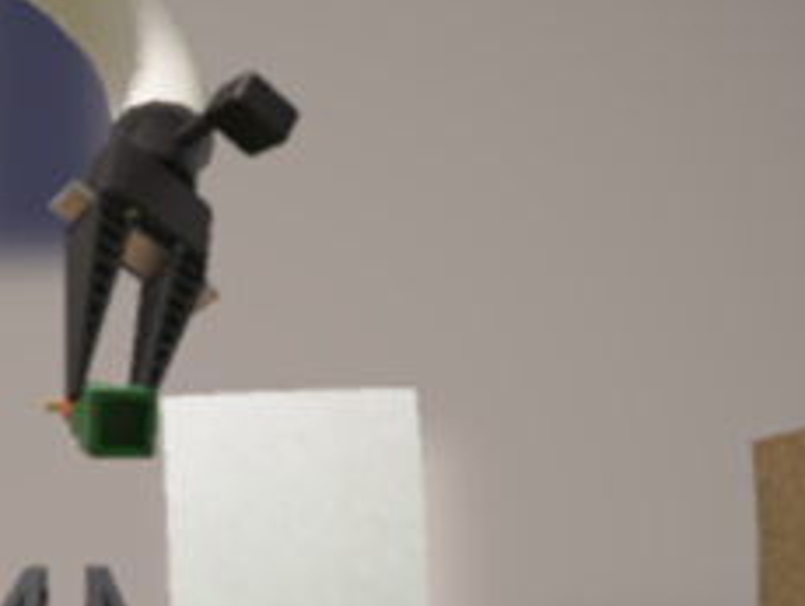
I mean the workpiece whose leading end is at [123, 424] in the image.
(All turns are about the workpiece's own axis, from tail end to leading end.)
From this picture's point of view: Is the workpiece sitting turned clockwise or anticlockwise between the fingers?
anticlockwise

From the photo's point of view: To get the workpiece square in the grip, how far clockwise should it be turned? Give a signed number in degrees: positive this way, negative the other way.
+31.6

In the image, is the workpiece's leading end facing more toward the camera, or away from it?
toward
